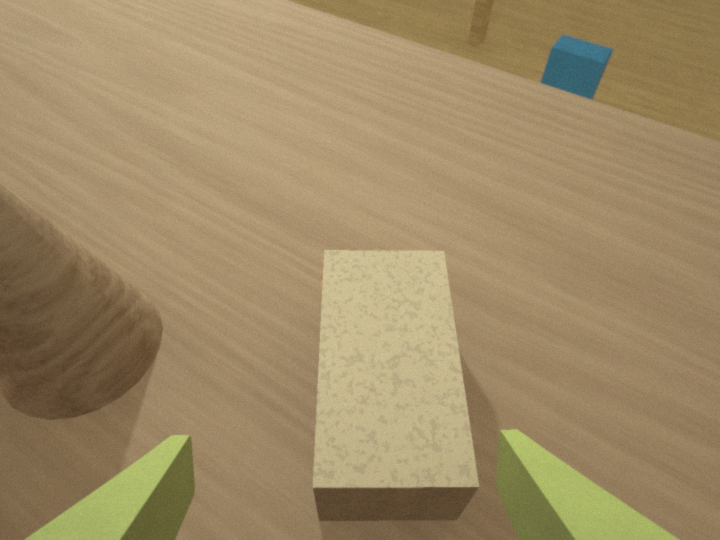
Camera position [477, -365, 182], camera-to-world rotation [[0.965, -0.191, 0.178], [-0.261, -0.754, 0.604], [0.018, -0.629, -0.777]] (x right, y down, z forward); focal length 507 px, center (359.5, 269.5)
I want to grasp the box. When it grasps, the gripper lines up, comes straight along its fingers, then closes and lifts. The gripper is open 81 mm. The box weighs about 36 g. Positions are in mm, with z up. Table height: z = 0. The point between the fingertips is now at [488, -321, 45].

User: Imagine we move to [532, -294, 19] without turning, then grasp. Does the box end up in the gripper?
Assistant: No.
